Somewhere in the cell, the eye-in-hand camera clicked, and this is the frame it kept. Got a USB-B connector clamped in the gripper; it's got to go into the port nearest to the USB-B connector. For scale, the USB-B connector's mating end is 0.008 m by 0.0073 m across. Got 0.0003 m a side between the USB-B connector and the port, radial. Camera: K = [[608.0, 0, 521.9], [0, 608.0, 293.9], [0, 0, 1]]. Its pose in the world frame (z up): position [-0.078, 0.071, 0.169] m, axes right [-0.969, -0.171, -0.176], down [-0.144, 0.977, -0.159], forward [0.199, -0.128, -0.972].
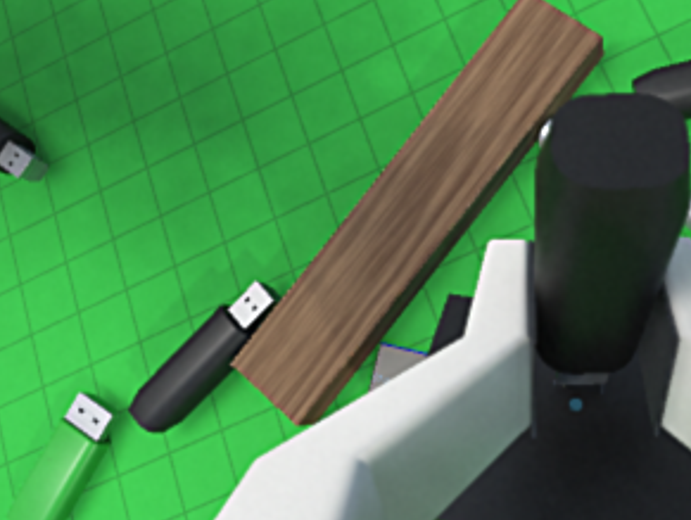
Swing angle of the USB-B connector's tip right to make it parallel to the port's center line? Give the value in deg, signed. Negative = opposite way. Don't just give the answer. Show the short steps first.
Tip at (579, 363)
50 mm back along its center line: (616, 160)
If it were straight, that would be at (572, 127)
The difference has a component of 42.1 px right
At about 10.91 px/mm, that's 42.1 / 10.91 = 3.9 mm
Its tail end leans asin(3.9 / 50) = 4° that way, so its tip points left
Answer: 4

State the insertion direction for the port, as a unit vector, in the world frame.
[0.00, 0.40, -0.92]

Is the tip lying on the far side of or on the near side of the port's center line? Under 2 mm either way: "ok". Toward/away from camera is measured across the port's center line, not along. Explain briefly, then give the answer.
Tip at (579, 363), port at (583, 368)
Gap along the axis ≈ 4.1 mm
Pushed straight in, it lands at (579, 374)
Its miss has a component of 5.7 px to the near side
Scale that way ≈ 5.38 px/mm
Offset = 5.7 / 5.38 = 1.1 mm
Answer: ok

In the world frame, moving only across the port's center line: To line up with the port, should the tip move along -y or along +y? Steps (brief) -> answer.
Move right ≈ 0.6 mm, along [-0.98, -0.18, -0.08]
Move to the far side ≈ 1.1 mm, along [0.20, -0.90, -0.40]
y: 0.6 × -0.18 + 1.1 × -0.9 = -1.1 mm
Answer: -y

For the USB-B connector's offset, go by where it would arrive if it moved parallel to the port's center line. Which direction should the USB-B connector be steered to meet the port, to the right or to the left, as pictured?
It should be steered to the right.

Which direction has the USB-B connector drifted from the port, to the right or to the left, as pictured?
It has drifted to the left.

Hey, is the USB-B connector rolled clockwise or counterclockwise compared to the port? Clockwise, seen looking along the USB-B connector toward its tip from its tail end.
counterclockwise

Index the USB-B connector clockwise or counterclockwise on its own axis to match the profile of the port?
clockwise

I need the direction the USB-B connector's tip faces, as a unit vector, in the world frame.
[0.09, 0.34, -0.94]

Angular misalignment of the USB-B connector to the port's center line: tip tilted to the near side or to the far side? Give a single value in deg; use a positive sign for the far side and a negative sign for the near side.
5

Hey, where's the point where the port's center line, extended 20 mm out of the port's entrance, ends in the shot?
(582, 307)

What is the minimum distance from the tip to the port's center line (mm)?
1.2
